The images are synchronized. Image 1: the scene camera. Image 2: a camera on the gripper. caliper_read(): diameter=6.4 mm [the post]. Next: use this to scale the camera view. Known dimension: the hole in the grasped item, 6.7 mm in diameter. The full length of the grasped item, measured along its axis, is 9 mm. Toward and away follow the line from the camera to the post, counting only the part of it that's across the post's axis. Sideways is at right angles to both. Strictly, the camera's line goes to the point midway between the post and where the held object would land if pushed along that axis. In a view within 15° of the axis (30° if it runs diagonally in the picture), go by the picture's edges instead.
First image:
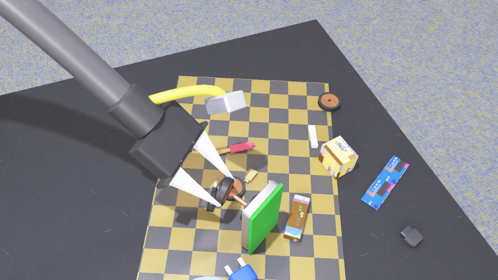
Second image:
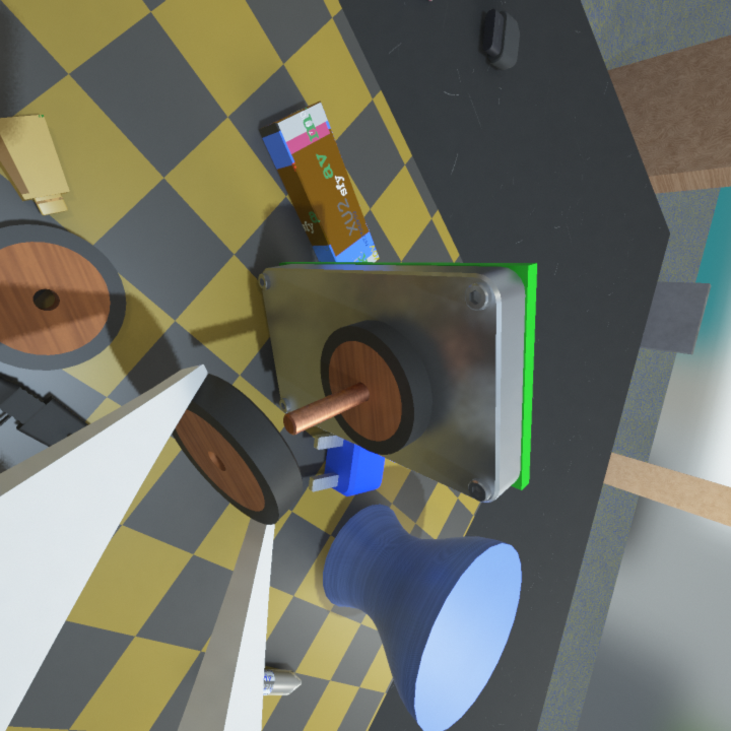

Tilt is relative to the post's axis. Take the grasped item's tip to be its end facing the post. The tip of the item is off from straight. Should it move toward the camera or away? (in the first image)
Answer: toward
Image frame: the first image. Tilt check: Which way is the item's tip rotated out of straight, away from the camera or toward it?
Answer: The tip is rotated 12.1° away from the camera.
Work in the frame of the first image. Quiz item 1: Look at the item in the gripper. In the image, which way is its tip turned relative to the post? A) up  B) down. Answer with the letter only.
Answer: A
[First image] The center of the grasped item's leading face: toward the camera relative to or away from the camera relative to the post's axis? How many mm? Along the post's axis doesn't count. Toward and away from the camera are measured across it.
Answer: Away, 3.3 mm
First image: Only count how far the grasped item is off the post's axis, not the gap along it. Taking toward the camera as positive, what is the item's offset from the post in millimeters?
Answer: -3.3 mm
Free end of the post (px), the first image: (234, 196)
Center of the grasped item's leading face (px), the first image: (228, 192)
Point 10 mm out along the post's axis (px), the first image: (229, 192)
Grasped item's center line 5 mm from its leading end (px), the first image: (225, 191)
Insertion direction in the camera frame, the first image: [0.78, 0.51, -0.36]
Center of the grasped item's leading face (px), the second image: (244, 438)
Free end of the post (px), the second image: (288, 425)
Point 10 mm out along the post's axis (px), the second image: (257, 439)
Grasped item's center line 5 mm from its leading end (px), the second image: (229, 450)
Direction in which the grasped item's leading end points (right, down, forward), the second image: [0.59, -0.53, 0.61]
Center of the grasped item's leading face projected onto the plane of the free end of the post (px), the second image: (281, 422)
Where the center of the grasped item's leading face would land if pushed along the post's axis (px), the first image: (234, 197)
